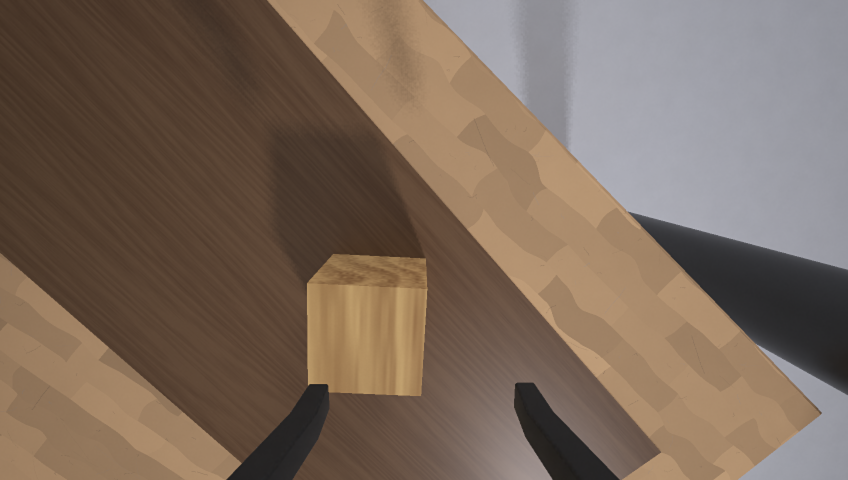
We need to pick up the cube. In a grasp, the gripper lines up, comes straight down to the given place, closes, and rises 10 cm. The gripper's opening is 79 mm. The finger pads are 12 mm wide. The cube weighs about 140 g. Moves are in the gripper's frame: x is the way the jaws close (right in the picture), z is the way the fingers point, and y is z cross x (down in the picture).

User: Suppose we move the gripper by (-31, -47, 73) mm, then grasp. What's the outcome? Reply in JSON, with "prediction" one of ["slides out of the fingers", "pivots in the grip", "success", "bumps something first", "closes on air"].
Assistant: {"prediction": "closes on air"}
